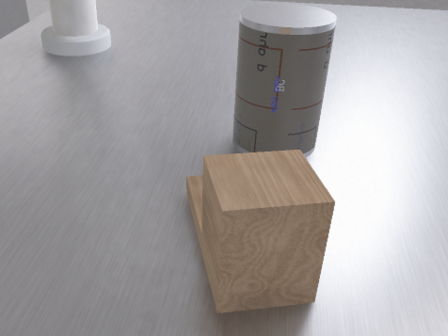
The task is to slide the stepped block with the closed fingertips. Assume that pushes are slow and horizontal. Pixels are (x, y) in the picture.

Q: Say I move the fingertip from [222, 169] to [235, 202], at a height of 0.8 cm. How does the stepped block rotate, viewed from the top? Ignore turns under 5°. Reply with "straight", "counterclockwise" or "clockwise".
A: straight
